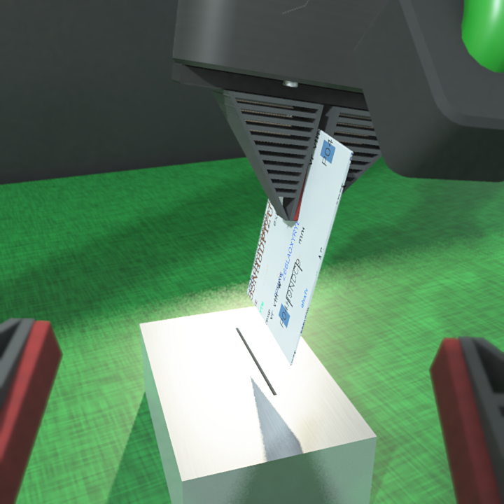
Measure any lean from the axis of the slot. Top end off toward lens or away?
toward

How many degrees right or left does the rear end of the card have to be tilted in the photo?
11° left.

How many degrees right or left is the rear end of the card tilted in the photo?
11° right.

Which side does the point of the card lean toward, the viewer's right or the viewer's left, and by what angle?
The viewer's left, 11°

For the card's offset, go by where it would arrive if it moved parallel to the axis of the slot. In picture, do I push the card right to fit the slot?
No

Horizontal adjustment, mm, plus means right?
-5.6 mm
